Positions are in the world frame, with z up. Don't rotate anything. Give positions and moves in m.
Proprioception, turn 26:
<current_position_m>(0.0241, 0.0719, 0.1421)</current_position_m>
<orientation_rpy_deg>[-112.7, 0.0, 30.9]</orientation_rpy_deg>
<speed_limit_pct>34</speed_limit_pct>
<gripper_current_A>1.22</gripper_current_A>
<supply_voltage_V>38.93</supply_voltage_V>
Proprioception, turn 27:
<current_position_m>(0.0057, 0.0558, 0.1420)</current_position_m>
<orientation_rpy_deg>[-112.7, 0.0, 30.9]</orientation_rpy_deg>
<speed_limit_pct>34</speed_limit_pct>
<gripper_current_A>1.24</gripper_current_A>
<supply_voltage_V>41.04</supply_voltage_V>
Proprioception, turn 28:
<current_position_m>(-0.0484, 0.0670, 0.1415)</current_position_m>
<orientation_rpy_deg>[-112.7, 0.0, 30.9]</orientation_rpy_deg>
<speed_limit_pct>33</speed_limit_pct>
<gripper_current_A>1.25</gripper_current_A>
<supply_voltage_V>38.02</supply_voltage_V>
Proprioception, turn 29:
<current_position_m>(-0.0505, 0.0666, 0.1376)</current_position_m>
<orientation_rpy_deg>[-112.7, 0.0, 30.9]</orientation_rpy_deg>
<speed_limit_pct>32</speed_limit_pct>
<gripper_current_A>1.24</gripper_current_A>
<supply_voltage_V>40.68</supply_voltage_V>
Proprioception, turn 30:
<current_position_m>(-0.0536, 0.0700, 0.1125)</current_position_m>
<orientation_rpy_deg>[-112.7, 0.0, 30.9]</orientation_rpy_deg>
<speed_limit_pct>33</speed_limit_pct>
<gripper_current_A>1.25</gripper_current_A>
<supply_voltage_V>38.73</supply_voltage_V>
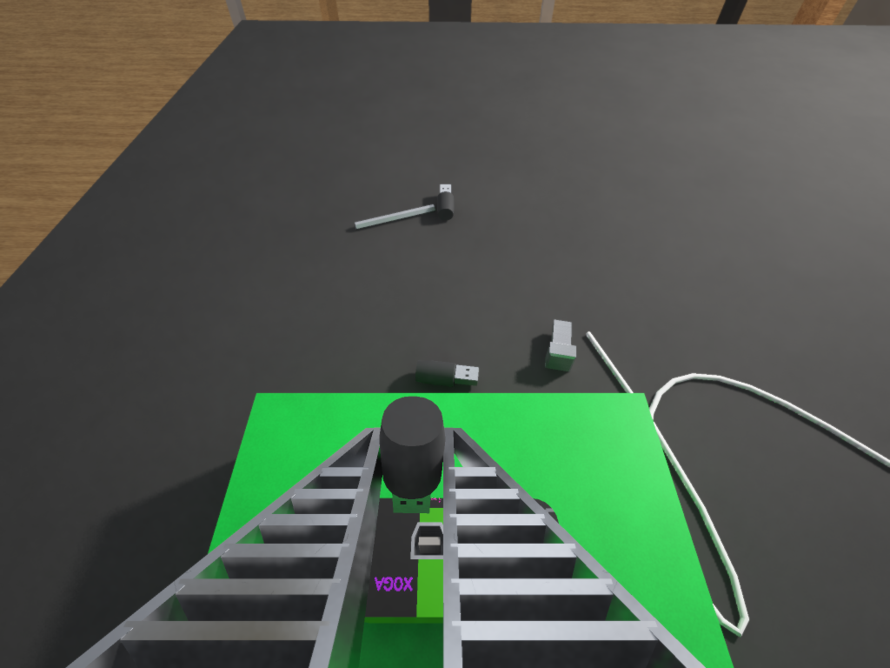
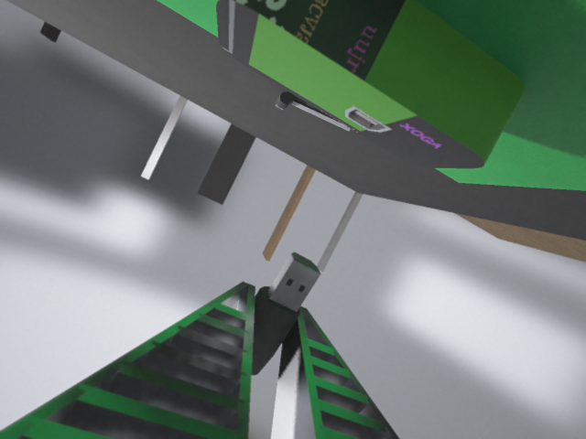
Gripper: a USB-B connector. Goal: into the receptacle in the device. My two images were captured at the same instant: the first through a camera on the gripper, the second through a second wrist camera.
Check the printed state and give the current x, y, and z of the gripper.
(-0.0536, 0.0700, 0.1125)

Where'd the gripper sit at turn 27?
(0.0057, 0.0558, 0.1420)
